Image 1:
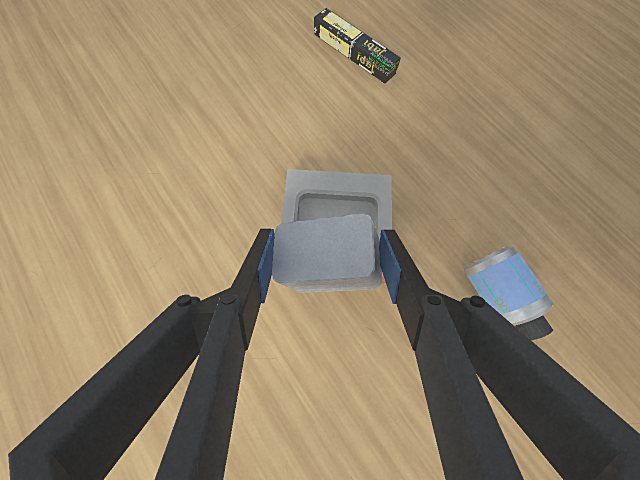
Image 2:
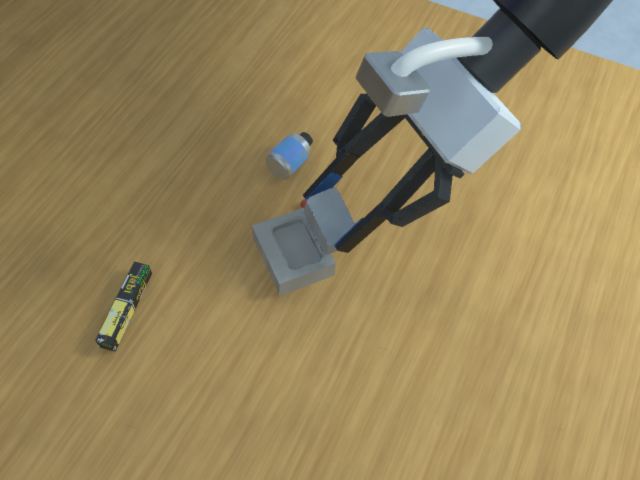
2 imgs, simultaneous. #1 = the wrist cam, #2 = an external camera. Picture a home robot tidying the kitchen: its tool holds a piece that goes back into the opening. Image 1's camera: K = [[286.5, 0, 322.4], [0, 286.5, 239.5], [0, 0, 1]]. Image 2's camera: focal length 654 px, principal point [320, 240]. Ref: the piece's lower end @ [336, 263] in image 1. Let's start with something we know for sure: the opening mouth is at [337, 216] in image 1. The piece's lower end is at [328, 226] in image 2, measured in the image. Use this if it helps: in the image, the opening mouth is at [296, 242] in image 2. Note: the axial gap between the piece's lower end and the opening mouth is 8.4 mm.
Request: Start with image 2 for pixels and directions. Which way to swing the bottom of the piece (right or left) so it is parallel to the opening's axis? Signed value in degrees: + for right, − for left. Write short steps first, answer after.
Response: Bottom at [328, 226]
30 mm back along its center line: [332, 216]
If it were straight, that would be at [329, 208]
The difference has a component of 3.8 px right
At about 1.06 px/mm, that's 3.8 / 1.06 = 3.6 mm
Its upper end leans asin(3.6 / 30) = 7° that way, so its bottom points left
Answer: 7
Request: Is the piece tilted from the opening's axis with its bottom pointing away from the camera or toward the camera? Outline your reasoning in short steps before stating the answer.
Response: Bottom at [328, 226]
30 mm back along its center line: [332, 216]
If it were straight, that would be at [329, 208]
The difference has a component of 7.5 px toward the camera
At about 0.87 px/mm, that's 7.5 / 0.87 = 8.6 mm
Its upper end leans asin(8.6 / 30) = 17° that way, so its bottom points away from the camera
Answer: Away
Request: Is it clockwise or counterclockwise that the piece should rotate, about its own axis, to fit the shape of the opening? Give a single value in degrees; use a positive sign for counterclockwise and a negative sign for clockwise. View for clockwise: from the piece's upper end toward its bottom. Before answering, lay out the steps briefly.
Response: Across its bottom, its midline runs from [316, 203] to [339, 249]
Matched to the opening, that would run from [318, 202] to [338, 249]
So it's rolled about 3° counterclockwise
Answer: -3
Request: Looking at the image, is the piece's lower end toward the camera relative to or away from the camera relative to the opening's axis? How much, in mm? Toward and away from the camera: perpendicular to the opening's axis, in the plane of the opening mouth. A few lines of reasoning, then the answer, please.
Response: Image 2: bottom at [328, 226], opening at [296, 242]
Image 1: bottom at [336, 263], opening at [337, 216]
Let g be the gap along the axis, d the offset away from image 2's camera, and s the offset to the right in image 2
s ≈ 30.3 mm
In image 2 it looks 15.7 mm out along the axis: 0.54 g + 0.84 d - 0.04 s = 15.7
In image 1 it looks 3.6 mm across the axis (right is positive): 0.94 d - 0.33 s = 3.6
Solving: g = 8.8 mm, d = 14.5 mm
Answer: 14.5 mm away
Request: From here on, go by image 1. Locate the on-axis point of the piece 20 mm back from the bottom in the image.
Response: [326, 254]
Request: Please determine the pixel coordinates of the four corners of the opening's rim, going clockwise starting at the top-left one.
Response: [299, 191], [378, 196], [378, 243], [294, 238]
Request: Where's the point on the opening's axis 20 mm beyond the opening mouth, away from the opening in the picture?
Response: [339, 203]
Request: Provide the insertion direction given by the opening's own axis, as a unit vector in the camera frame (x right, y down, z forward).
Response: [-0.01, 0.30, 0.95]
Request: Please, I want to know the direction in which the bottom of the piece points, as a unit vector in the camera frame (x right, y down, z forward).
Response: [0.30, 0.32, 0.90]
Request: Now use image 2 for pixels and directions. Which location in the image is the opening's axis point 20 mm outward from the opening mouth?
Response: [296, 231]
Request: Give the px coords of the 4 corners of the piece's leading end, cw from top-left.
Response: [302, 209], [330, 197], [353, 242], [325, 255]
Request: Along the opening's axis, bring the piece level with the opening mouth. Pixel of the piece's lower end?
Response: [327, 230]
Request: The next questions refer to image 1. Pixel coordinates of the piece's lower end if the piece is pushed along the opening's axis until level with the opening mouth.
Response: [335, 266]
